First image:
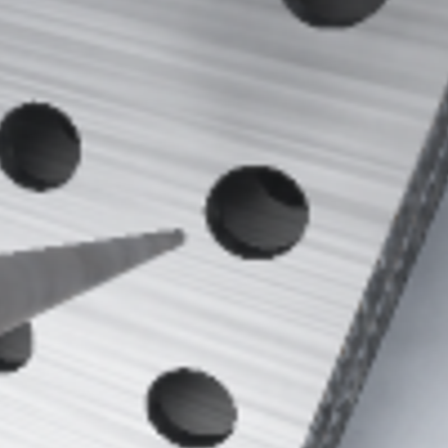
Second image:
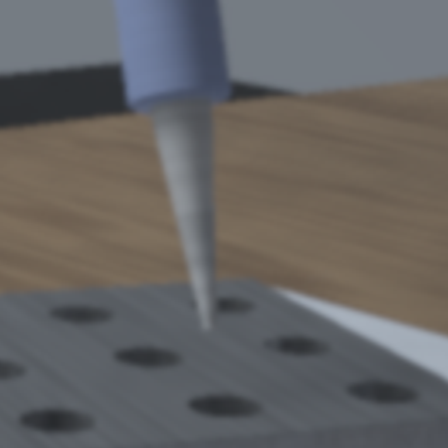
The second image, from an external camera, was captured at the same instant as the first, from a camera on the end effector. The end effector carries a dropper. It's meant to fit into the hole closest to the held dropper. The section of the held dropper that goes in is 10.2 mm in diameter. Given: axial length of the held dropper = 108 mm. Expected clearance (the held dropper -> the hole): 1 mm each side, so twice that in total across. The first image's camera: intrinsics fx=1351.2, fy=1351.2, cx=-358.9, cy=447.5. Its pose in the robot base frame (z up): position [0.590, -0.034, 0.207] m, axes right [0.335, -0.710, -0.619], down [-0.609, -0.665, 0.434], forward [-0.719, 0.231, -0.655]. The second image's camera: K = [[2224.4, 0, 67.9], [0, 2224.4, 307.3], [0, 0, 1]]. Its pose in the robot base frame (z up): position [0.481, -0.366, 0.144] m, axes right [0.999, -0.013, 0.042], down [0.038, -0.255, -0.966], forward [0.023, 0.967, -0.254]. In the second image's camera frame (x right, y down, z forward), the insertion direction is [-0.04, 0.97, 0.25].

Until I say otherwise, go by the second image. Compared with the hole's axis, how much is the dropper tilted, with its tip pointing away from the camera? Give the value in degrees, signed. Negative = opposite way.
-19

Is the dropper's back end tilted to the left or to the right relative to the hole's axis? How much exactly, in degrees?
left, 11°

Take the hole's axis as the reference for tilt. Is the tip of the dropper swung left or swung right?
It's swung right.

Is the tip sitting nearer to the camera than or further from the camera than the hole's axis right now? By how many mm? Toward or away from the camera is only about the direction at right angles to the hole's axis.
further, 4.2 mm

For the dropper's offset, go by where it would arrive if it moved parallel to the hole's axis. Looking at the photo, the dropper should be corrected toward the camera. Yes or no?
Yes

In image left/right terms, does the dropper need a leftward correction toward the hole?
No

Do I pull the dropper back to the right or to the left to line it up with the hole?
right
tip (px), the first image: (179, 237)
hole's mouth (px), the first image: (255, 213)
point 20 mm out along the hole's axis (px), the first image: (198, 270)
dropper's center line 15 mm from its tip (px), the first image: (86, 265)
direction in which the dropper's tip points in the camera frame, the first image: [0.87, -0.28, 0.41]
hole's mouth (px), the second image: (225, 406)
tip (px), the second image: (210, 328)
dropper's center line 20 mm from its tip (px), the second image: (194, 204)
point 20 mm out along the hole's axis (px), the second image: (233, 283)
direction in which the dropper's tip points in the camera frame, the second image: [0.13, 0.99, -0.08]
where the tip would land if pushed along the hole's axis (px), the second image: (206, 397)
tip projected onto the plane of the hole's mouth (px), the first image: (212, 207)

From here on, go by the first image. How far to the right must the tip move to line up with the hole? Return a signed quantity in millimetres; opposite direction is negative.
5.1

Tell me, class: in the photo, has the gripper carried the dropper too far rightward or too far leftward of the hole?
It has carried it too far leftward.
